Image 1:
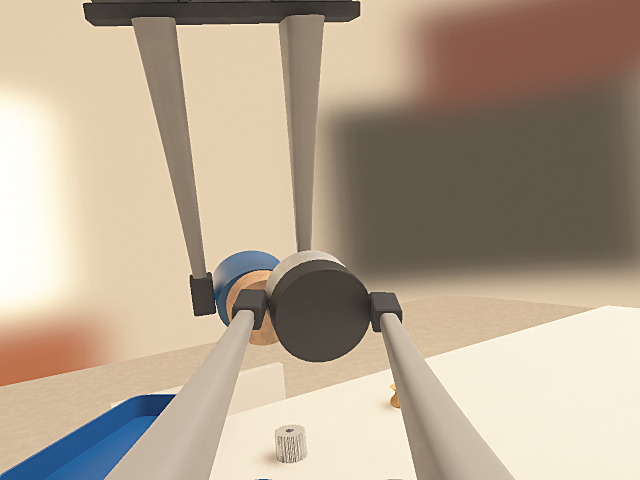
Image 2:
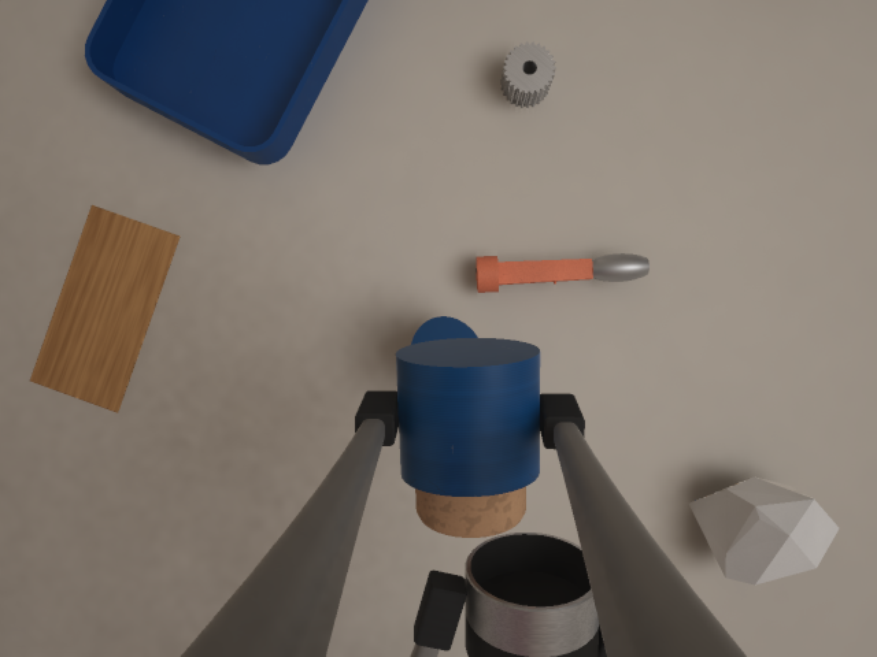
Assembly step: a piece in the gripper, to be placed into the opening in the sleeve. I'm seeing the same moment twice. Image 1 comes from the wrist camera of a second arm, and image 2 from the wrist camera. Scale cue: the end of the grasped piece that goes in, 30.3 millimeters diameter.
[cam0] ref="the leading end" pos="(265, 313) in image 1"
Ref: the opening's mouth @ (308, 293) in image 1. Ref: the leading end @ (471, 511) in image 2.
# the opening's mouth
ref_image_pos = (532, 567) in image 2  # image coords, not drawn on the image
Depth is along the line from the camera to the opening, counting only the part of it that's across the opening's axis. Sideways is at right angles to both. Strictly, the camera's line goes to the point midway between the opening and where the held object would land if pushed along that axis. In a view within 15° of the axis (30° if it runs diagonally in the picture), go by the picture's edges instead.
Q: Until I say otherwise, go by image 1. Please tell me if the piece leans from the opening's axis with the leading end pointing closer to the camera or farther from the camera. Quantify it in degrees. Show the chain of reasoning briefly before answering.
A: Leading end at (265, 313)
30 mm back along its center line: (254, 290)
If it were straight, that would be at (255, 288)
The difference has a component of 1.1 px farther from the camera
At about 1.97 px/mm, that's 1.1 / 1.97 = 0.6 mm
Its back end leans asin(0.6 / 30) = 1° that way, so its leading end points closer to the camera
Answer: 1° closer
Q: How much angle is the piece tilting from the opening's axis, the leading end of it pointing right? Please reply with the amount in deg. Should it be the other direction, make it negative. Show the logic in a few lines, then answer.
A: Leading end at (265, 313)
30 mm back along its center line: (254, 290)
If it were straight, that would be at (255, 288)
The difference has a component of 1.7 px left
At about 2.14 px/mm, that's 1.7 / 2.14 = 0.8 mm
Its back end leans asin(0.8 / 30) = 2° that way, so its leading end points right
Answer: +2
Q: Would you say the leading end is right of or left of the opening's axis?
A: Left
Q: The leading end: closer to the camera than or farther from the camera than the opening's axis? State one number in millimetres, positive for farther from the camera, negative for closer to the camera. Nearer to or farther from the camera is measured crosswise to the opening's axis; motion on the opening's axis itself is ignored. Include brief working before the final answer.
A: Image 1: leading end at (265, 313), opening at (308, 293)
Image 2: leading end at (471, 511), opening at (532, 567)
Let g be the gap along the axis, d the offset away from image 1's camera, and s the offset to the right in image 1
s ≈ -18.9 mm
In image 1 it looks 3.4 mm out along the axis: 0.42 g - 0.9 d - 0.1 s = 3.4
In image 2 it looks 13.4 mm out along the axis: 0.84 g + 0.52 d - 0.15 s = 13.4
Solving: g = 10.6 mm, d = 3.3 mm
Answer: +3.3
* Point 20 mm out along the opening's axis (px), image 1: (297, 277)
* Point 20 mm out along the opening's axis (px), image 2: (534, 498)
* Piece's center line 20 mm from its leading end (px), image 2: (469, 443)
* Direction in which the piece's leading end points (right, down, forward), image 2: [0.03, 0.98, 0.21]
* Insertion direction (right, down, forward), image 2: [0.01, 0.97, 0.24]
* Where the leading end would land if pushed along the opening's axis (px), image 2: (471, 545)
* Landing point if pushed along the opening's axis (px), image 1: (270, 323)
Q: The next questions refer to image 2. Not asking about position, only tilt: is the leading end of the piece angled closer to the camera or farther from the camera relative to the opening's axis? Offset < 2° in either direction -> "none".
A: none
